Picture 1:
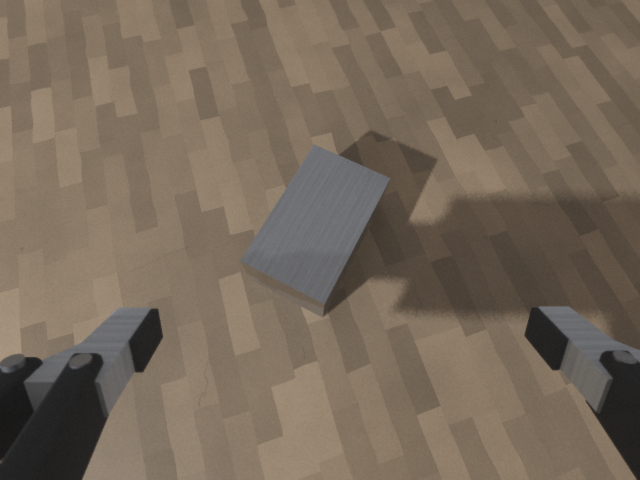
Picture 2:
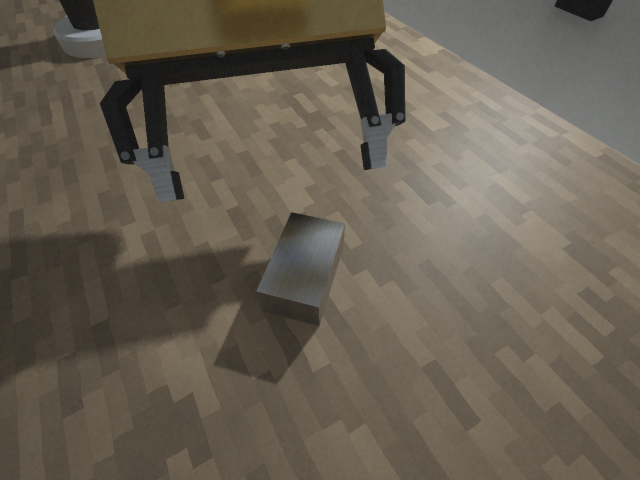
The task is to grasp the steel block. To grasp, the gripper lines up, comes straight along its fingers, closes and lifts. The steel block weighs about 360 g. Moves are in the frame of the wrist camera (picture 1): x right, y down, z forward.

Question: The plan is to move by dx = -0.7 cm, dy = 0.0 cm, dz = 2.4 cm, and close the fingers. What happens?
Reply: It slips out as the fingers close.
